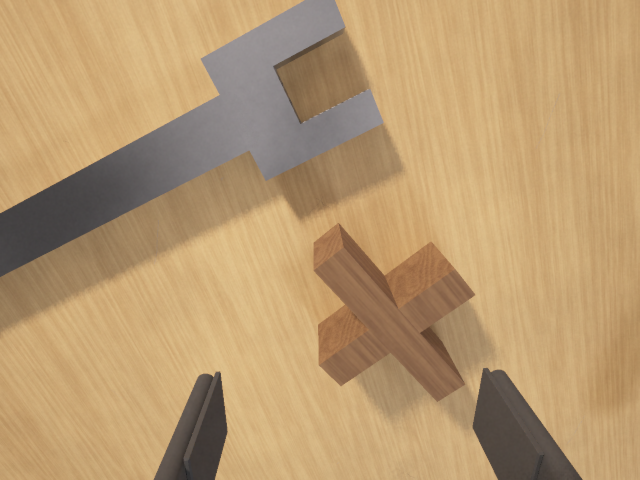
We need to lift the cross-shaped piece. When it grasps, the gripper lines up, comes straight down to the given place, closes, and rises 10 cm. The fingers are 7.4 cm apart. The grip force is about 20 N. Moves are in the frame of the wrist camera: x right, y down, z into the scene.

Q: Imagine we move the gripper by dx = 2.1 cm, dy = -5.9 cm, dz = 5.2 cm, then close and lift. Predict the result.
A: A finger catches its edge, and pushes it aside.
